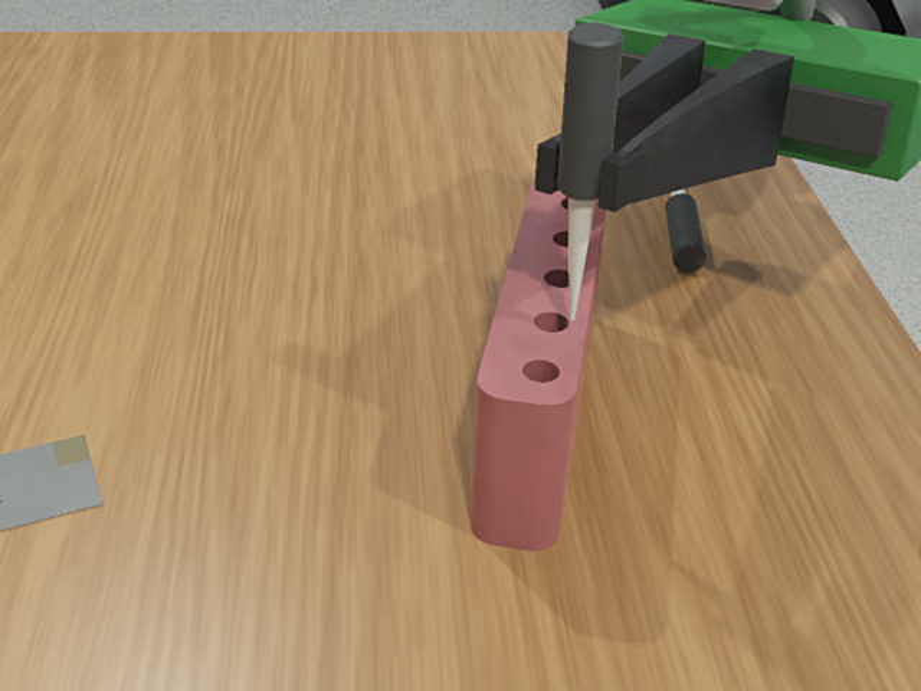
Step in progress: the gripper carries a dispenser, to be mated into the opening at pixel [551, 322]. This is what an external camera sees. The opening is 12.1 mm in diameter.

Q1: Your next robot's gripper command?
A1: Shift the dispenser 6.8 mm to the left and 7.0 mm further from the camera. Then guide it straight in.
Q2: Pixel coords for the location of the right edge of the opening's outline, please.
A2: [568, 323]
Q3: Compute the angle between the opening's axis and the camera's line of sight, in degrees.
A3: 55°
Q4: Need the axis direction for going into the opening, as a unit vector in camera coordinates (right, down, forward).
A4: [-0.03, 0.80, 0.59]
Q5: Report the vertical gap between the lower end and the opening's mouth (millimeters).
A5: 7.1 mm
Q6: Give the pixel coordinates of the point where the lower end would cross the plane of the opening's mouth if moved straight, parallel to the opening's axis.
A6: [570, 336]
